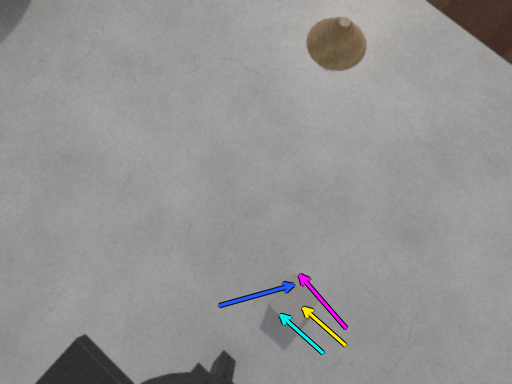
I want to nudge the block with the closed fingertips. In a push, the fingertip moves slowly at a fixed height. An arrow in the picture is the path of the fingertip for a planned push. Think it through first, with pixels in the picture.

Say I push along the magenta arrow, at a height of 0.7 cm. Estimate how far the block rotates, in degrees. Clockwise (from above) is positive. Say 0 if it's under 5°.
Center of mass: [294, 299]
Path: [345, 327] to [300, 275]
Looking along the push, its line passes 1.3 cm right of the center of mass.
Pushing on the right turns it counterclockwise.
Answer: -56
